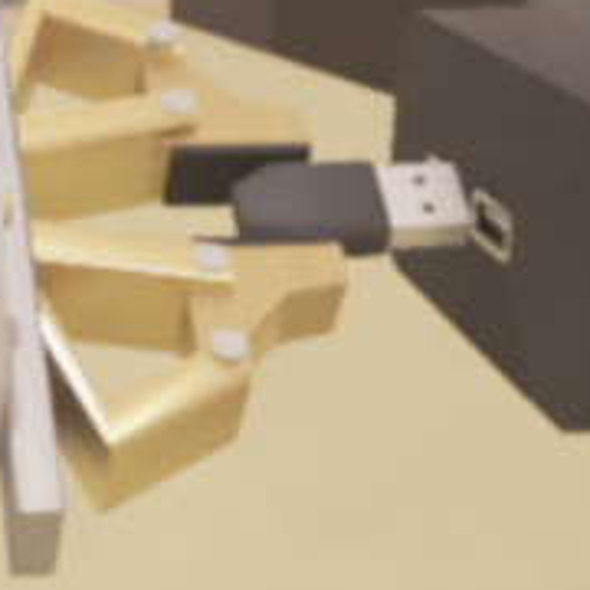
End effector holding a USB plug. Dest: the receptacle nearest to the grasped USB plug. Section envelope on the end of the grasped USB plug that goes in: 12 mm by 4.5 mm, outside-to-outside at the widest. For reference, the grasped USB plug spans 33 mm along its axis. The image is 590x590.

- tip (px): (458, 202)
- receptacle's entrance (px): (490, 225)
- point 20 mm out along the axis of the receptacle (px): (355, 229)
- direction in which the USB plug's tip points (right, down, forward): [0.99, -0.06, 0.11]
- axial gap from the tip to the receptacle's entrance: 3.6 mm
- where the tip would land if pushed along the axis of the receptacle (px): (483, 202)
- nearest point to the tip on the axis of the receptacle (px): (466, 226)
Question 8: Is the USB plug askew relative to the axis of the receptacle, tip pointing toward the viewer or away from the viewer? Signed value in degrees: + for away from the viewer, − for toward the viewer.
-1
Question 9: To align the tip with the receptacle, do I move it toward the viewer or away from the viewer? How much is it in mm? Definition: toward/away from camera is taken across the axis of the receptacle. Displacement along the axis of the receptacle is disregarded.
2.9 mm toward
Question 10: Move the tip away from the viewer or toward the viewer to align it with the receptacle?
toward
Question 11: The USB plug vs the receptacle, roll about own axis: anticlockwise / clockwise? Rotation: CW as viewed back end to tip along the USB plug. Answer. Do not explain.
clockwise
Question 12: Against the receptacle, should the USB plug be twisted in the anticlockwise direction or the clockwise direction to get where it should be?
anticlockwise
